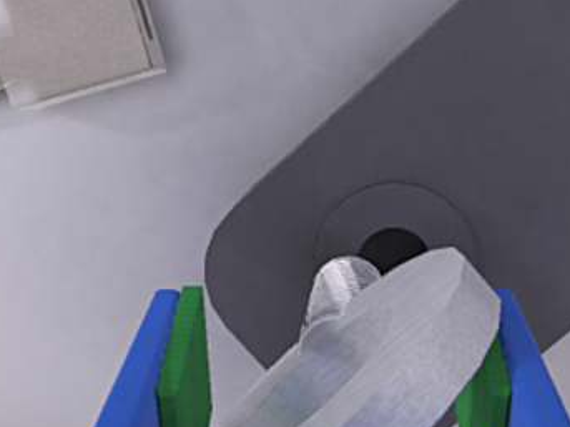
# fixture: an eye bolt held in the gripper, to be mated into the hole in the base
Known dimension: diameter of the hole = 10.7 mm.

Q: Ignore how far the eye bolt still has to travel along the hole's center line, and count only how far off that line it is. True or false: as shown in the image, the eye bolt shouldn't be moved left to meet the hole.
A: True
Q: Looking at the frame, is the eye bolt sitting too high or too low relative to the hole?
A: Too low
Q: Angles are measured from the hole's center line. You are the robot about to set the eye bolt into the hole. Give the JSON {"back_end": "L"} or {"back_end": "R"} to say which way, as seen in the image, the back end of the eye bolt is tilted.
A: {"back_end": "L"}
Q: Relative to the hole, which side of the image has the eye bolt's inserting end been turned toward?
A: Right
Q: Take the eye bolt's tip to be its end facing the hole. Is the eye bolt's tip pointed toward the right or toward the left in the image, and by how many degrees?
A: Toward the right, 4°
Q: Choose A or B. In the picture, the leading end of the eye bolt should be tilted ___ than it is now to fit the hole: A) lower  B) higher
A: A
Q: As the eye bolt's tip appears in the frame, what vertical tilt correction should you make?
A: Tip tilted down
